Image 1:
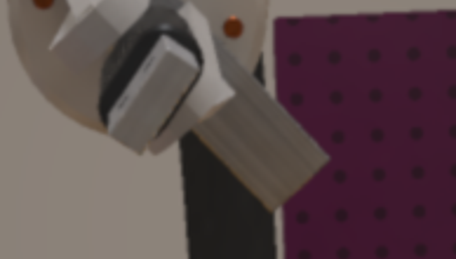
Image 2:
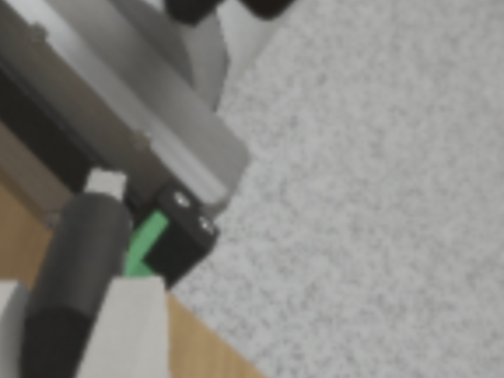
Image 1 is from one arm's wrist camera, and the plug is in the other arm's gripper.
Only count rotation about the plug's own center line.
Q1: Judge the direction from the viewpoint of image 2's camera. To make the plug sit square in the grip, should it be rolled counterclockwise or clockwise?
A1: Counterclockwise
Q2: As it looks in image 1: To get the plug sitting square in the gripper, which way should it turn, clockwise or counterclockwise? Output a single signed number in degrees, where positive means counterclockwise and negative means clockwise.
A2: -12
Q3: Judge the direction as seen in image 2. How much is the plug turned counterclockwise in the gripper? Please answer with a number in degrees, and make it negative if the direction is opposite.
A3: -12
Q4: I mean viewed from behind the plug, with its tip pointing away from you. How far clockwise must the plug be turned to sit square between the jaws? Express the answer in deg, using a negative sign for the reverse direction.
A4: -12
